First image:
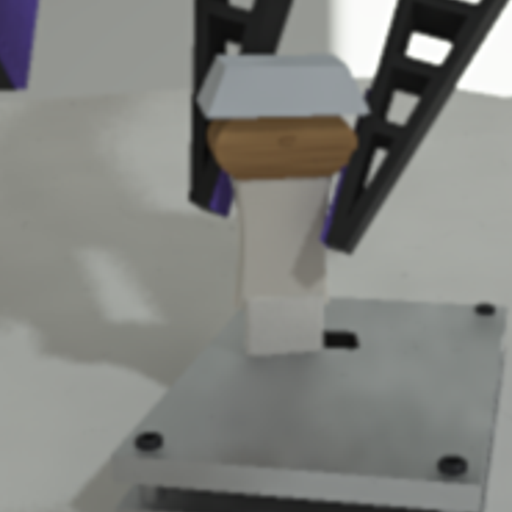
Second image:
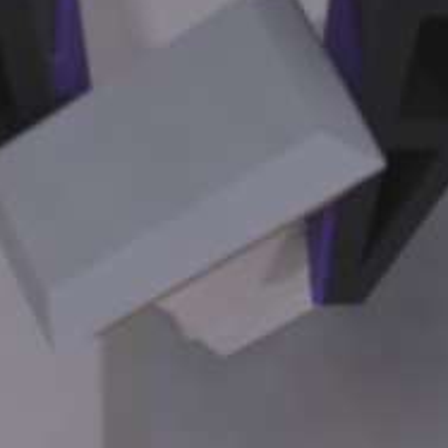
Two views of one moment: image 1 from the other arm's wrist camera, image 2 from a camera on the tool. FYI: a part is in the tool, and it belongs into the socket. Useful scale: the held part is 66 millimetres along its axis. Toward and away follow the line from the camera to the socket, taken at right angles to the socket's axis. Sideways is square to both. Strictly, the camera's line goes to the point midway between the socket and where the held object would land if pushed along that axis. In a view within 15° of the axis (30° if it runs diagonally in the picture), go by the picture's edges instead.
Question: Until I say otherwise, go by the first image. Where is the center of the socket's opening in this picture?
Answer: (322, 338)
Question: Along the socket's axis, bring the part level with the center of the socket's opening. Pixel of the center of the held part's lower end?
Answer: (281, 347)
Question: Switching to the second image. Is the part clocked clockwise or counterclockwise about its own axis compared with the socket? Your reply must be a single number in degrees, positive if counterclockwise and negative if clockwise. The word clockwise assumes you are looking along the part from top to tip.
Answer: 25
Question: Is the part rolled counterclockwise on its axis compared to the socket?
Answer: Yes
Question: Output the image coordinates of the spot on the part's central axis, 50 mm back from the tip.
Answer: (186, 203)
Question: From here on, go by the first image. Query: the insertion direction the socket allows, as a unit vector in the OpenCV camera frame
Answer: [0.00, 0.94, 0.33]
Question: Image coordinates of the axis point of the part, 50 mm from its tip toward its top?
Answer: (282, 136)
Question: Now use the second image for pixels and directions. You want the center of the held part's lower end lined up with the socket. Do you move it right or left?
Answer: Right
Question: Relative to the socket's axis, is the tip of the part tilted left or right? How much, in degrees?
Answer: 0°
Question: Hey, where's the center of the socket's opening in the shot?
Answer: (314, 243)
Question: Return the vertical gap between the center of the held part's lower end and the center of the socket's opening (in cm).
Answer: 0.07 cm
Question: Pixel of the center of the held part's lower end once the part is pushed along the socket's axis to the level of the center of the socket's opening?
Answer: (259, 299)
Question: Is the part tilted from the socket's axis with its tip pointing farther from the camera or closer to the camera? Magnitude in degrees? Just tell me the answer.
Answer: Farther, 5°
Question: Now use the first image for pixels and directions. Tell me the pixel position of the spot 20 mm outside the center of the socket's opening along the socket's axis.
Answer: (321, 258)
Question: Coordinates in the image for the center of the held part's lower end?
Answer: (281, 344)
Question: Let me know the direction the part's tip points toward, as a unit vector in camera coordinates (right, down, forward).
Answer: [-0.04, 0.91, 0.41]
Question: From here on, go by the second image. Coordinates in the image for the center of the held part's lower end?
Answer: (258, 297)
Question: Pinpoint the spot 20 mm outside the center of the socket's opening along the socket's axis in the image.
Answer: (293, 194)
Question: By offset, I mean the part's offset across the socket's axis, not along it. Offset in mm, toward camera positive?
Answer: 2.8 mm
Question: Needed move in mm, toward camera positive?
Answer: -2.8 mm
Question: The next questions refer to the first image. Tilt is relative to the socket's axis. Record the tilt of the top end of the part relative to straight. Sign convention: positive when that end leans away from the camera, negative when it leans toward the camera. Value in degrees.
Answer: -5°
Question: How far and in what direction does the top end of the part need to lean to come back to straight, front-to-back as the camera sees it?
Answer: 5° away from the camera
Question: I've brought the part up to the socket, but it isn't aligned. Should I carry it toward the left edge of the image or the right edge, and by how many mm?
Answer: The right edge, 9.9 mm
